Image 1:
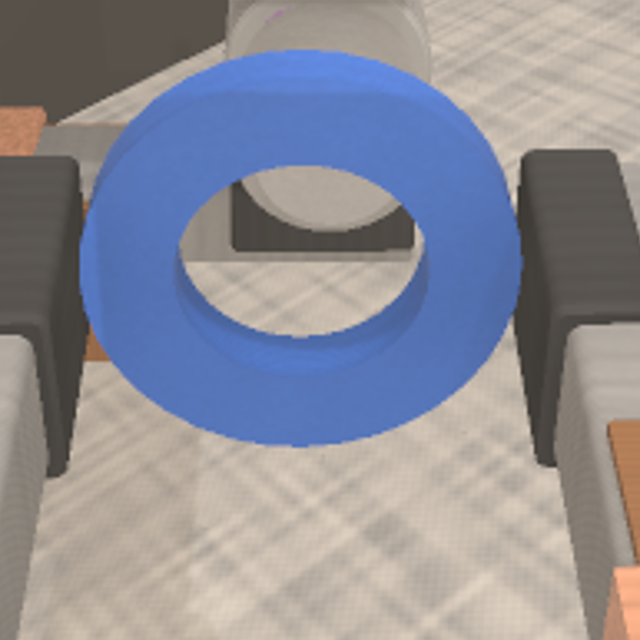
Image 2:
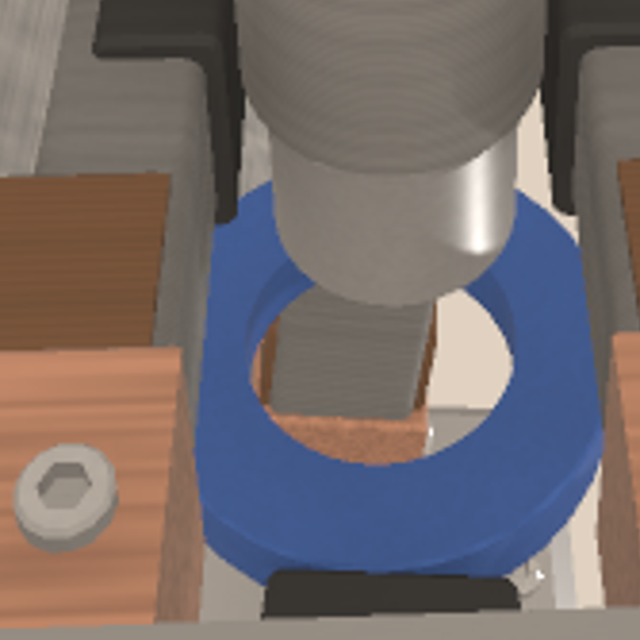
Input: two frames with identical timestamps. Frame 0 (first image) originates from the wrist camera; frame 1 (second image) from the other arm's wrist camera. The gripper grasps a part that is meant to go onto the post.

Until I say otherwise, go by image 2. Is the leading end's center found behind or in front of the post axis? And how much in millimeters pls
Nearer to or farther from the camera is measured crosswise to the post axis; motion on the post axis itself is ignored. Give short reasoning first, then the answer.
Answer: Image 2: leading end at (380, 336), post at (395, 219)
Image 1: leading end at (301, 236), post at (331, 160)
Let g be the gap along the axis, d the offset away from image 2's camera, and s the offset to the right in image 2
s ≈ -1.3 mm
In image 2 it looks 8.3 mm out along the axis: 0.63 g - 0.78 d - 0.01 s = 8.3
In image 1 it looks -2.7 mm across the axis (right is positive): 1.0 d + 0.05 s = -2.7
Solving: g = 9.9 mm, d = -2.6 mm
So: 2.6 mm in front
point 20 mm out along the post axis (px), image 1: (337, 297)
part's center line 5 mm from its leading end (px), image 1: (302, 272)
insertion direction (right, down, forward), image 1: [-0.05, -0.42, 0.91]
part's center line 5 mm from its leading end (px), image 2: (381, 377)
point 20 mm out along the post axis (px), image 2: (398, 385)
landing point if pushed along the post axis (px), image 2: (378, 250)
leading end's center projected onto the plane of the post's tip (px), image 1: (301, 173)
